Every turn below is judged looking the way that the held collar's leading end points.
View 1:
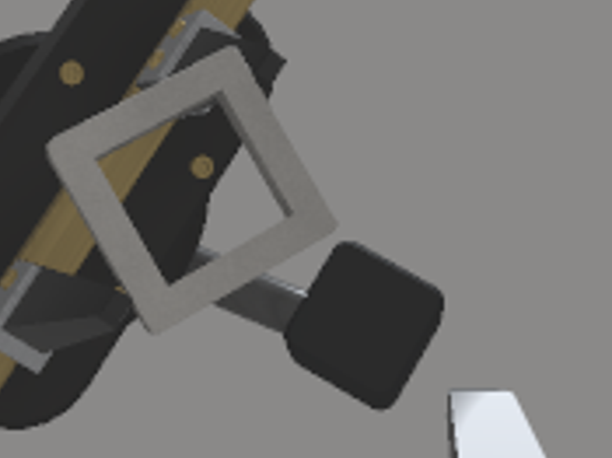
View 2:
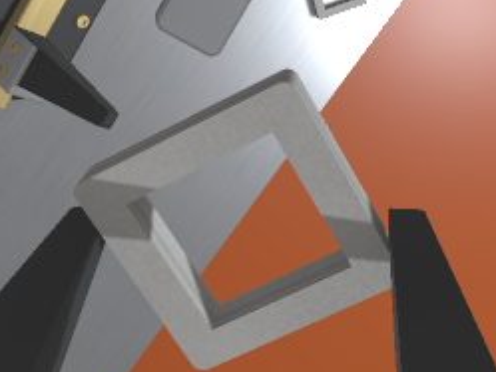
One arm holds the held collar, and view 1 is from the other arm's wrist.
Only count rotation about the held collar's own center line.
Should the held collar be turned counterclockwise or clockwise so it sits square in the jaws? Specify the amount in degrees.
clockwise, 28°
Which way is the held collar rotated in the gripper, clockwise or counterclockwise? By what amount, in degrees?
counterclockwise, 28°
